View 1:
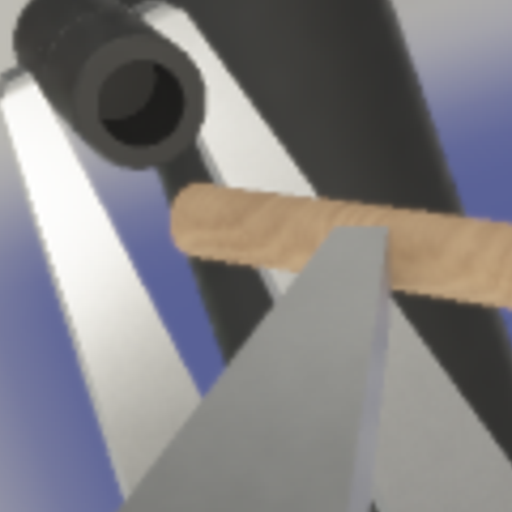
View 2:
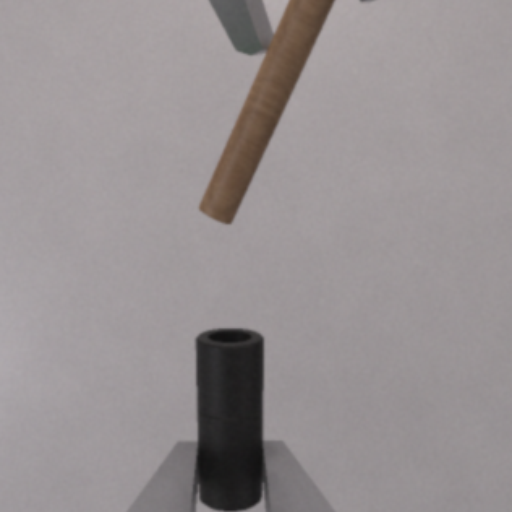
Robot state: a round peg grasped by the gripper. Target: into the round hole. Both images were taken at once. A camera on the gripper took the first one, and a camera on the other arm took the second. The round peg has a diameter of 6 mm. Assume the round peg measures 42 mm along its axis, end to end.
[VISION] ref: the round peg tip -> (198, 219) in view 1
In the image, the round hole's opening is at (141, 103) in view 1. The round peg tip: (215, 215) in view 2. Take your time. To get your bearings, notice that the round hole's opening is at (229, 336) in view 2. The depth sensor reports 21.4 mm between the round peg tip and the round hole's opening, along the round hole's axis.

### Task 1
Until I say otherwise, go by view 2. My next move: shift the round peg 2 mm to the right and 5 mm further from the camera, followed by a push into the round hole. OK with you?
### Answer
Not yet. Tilt the round peg's back end 25° to the left and 6° further from the camera, pivoting on its leading end. Then make that move, and push it straight in.
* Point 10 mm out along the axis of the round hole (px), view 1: (167, 127)
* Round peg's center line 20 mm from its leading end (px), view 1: (367, 244)
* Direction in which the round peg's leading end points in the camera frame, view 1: [-0.73, -0.14, 0.67]
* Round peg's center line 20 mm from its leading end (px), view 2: (270, 92)
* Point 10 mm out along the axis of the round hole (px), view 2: (229, 280)
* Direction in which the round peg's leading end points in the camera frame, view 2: [-0.42, 0.78, 0.46]
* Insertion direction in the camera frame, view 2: [0.01, 0.91, 0.42]
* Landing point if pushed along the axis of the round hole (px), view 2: (216, 344)
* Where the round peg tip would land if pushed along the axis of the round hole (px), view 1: (141, 161)
